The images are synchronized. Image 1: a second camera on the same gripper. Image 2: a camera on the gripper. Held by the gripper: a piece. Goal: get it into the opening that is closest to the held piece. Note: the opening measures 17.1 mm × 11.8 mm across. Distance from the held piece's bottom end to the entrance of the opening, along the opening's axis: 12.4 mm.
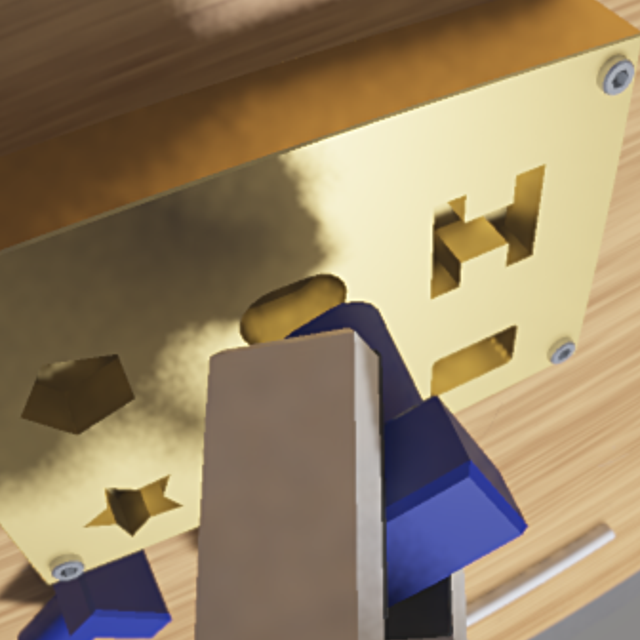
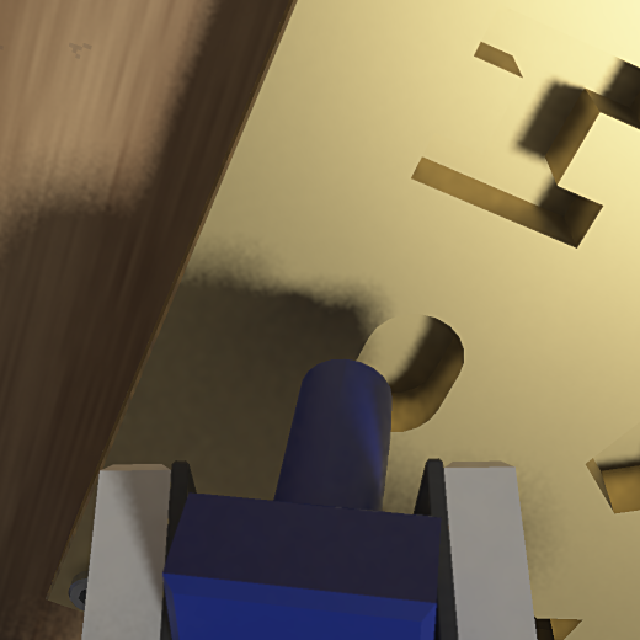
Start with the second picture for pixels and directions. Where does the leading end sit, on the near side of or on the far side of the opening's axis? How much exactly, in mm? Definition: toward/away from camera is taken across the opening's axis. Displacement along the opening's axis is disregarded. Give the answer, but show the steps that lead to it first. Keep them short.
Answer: The second picture: leading end at [345, 414], opening at [403, 374]
The first picture: leading end at [328, 339], opening at [294, 311]
Let g be the gap along the axis, d the offset away from the second picture's camera, and s the offset to the right in the second picture
s ≈ -6.5 mm
In the second picture it looks 3.8 mm out along the axis: 0.55 g + 0.84 d + 0.04 s = 3.8
In the first picture it looks 5.3 mm out along the axis: 0.78 g + 0.11 d + 0.61 s = 5.3
Solving: g = 12.3 mm, d = -3.2 mm
Answer: 3.2 mm to the near side
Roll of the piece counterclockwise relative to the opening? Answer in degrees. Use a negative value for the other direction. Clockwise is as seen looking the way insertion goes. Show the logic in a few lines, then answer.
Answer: Across its leading end, its midline runs from [301, 410] to [391, 418]
Matched to the opening, that would run from [304, 396] to [387, 431]
So it's rolled about 24° counterclockwise
Answer: 24
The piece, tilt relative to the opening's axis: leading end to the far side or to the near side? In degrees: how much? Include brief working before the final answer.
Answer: Leading end at [345, 414]
20 mm back along its center line: [319, 561]
If it were straight, that would be at [341, 544]
The difference has a component of 19.1 px to the far side
At about 8.47 px/mm, that's 19.1 / 8.47 = 2.3 mm
Its back end leans asin(2.3 / 20) = 7° that way, so its leading end points to the near side
Answer: 7° to the near side
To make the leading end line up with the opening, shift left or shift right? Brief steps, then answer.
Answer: Leading end at [345, 414], opening at [403, 374]
Gap along the axis ≈ 12.4 mm
Pushed straight in, it lands at [347, 352]
Its miss has a component of 55.5 px left
Scale that way ≈ 8.49 px/mm
Offset = 55.5 / 8.49 = 6.5 mm
Answer: Right
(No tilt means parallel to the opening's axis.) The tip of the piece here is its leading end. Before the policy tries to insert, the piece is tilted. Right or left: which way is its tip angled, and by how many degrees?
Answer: Right, 6 degrees
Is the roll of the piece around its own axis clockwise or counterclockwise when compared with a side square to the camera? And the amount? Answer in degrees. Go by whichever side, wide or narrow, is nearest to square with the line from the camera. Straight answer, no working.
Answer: 8° counterclockwise
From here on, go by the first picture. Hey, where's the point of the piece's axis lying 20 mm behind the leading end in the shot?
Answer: [380, 461]
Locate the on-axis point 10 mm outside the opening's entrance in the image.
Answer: [324, 360]
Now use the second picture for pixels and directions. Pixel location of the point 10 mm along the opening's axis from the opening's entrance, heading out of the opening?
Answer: [406, 424]
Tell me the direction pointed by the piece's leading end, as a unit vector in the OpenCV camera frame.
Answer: [0.15, -0.56, 0.82]
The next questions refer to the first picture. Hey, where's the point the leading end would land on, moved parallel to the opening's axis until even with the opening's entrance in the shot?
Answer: [289, 277]
